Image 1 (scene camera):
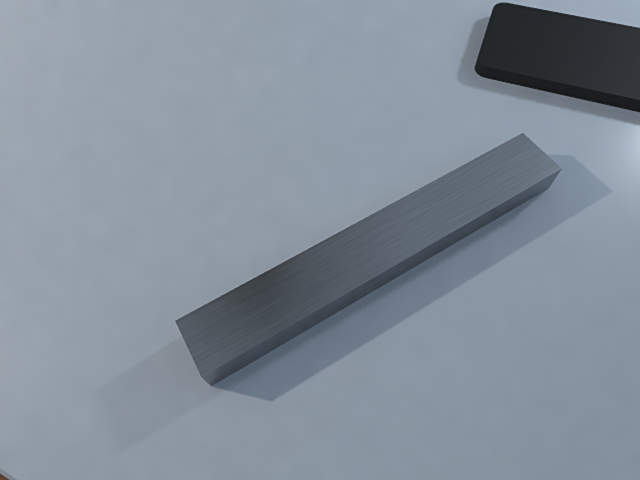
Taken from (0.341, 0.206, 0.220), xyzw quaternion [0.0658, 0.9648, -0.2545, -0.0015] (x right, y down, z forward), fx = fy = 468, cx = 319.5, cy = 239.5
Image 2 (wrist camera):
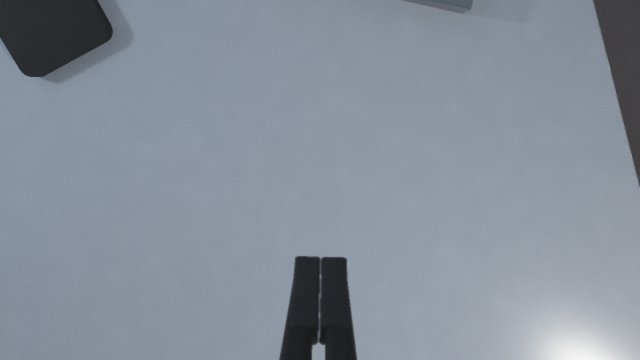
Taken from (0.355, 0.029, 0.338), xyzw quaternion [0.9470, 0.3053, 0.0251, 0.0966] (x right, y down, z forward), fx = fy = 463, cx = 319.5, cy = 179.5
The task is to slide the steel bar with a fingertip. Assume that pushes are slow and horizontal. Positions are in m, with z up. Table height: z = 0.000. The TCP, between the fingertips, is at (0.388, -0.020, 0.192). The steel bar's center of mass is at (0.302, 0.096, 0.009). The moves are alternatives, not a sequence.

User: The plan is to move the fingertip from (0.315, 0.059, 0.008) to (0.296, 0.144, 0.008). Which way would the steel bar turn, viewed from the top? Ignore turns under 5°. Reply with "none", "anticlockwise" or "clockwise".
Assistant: anticlockwise

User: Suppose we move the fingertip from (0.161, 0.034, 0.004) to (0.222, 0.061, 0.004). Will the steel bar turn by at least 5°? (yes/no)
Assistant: no

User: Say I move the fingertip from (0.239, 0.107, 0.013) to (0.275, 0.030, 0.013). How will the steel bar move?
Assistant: It slides, and turns counterclockwise by about 35° (seen from above).

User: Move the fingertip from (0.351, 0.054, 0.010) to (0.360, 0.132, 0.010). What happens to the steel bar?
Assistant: It slides, and turns counterclockwise by about 15° (seen from above).

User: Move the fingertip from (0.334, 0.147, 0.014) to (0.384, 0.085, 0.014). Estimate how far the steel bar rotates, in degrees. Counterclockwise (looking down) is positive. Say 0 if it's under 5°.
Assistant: -30

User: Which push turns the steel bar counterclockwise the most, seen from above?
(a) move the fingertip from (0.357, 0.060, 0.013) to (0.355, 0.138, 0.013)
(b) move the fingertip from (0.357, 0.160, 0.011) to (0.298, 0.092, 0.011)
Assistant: (a)

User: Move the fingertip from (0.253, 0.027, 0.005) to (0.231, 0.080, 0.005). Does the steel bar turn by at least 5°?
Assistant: Yes.

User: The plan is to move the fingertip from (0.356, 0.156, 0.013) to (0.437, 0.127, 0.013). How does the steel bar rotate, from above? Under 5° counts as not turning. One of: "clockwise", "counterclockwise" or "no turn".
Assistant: clockwise

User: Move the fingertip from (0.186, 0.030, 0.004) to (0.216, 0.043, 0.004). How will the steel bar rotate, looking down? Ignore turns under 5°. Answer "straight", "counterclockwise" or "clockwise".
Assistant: straight

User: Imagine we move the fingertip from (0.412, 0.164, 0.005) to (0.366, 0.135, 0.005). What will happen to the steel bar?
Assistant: It slides along with almost no turn.
